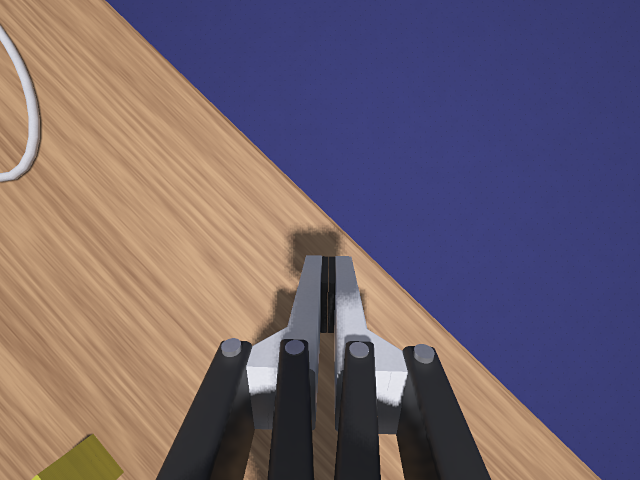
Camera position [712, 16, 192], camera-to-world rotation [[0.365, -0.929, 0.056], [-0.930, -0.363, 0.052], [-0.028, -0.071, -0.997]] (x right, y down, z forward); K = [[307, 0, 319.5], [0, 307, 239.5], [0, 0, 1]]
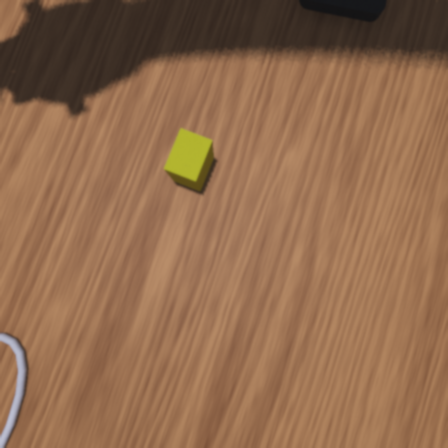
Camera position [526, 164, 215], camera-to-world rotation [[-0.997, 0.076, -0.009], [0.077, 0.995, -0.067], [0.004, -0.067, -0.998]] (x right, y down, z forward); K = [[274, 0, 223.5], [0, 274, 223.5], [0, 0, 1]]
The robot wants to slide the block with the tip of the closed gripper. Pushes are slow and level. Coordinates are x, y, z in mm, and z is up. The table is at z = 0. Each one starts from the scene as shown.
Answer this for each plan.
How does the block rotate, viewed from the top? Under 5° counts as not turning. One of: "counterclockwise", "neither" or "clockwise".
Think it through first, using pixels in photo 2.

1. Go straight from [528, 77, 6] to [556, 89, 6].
Center of mass: [191, 162]
Path: [211, 132] to [177, 149]
Looking along the push, its line passes 18 mm right of the center of mass.
Pushing on the right turns it counterclockwise.
Answer: counterclockwise

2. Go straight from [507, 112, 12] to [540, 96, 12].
Center of mass: [191, 162]
Path: [242, 171] to [197, 154]
Looking along the push, its line passes 9 mm right of the center of mass.
Pushing on the right turns it counterclockwise.
Answer: counterclockwise
